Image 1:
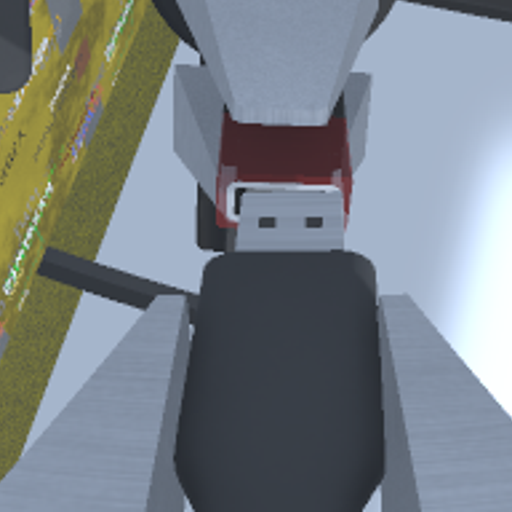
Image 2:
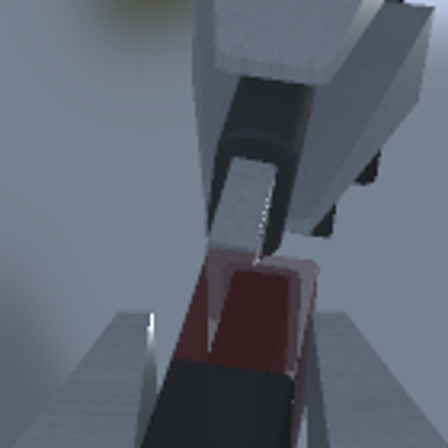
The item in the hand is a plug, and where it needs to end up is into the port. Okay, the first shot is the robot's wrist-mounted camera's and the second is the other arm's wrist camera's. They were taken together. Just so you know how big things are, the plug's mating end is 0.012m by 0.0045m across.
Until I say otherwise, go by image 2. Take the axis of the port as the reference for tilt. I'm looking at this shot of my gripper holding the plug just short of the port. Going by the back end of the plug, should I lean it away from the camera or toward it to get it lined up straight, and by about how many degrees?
Away from the camera, 3°
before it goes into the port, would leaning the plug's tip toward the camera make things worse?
no
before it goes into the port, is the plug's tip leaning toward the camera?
no
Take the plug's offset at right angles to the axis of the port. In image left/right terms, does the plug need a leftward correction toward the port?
No
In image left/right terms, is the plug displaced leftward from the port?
Yes
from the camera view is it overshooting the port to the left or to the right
to the left
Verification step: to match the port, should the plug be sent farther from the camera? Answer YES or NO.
NO
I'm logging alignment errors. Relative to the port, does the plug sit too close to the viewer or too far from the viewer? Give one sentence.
It sits too far from the viewer.
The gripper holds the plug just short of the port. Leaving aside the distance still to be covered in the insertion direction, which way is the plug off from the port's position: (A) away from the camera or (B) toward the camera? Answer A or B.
A
